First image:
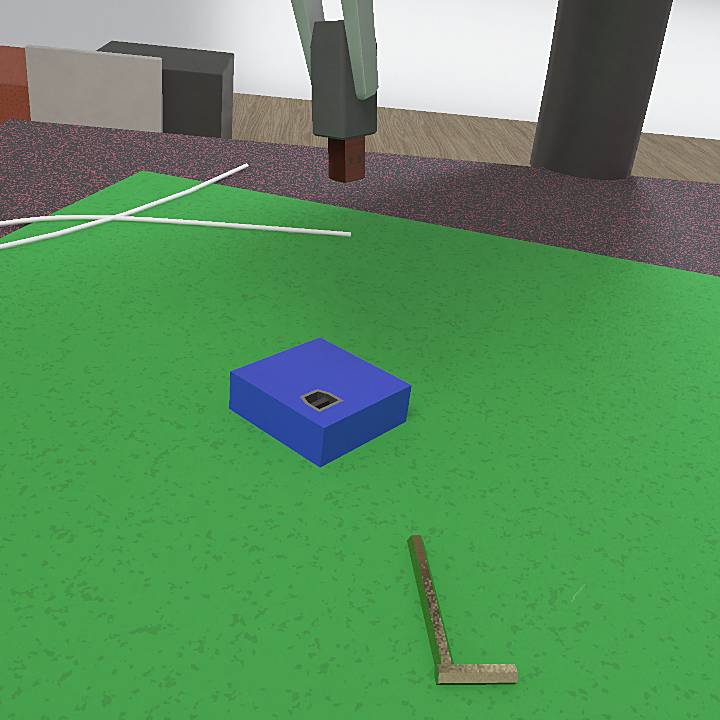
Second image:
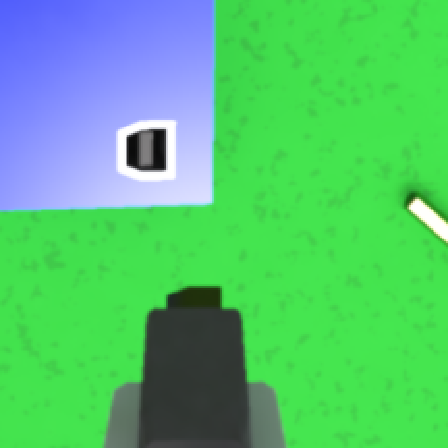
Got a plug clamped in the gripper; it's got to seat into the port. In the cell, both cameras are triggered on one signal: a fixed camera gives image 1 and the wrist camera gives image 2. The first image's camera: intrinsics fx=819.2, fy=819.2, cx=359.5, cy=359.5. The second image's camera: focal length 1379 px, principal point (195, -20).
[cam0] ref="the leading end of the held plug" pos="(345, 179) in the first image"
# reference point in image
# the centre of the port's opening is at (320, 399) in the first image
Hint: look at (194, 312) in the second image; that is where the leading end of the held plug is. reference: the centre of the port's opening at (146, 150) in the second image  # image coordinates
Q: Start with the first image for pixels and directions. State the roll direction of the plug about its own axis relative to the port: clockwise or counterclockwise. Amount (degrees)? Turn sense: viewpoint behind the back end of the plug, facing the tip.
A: 1 degree counterclockwise
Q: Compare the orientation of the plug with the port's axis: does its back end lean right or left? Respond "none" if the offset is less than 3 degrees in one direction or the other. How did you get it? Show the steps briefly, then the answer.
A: Tip at (345, 179)
30 mm back along its center line: (344, 63)
If it were straight, that would be at (356, 64)
The difference has a component of 12.6 px left
At about 3.87 px/mm, that's 12.6 / 3.87 = 3.3 mm
Its back end leans asin(3.3 / 30) = 6° that way, so its tip points right
Answer: Left
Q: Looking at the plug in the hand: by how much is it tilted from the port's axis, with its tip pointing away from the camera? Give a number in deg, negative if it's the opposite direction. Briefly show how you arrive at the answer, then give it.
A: Tip at (345, 179)
30 mm back along its center line: (344, 63)
If it were straight, that would be at (356, 64)
The difference has a component of 1.0 px farther from the camera
At about 0.59 px/mm, that's 1.0 / 0.59 = 1.7 mm
Its back end leans asin(1.7 / 30) = 3° that way, so its tip points closer to the camera
Answer: -3
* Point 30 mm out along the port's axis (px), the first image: (328, 313)
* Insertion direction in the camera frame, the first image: [-0.10, 0.88, 0.47]
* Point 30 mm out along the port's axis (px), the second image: (162, 210)
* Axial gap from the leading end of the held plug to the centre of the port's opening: 70.5 mm
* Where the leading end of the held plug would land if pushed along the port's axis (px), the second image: (147, 142)
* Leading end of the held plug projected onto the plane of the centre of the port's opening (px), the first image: (323, 398)
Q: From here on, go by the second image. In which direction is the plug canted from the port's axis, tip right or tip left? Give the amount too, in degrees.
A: 7 degrees right
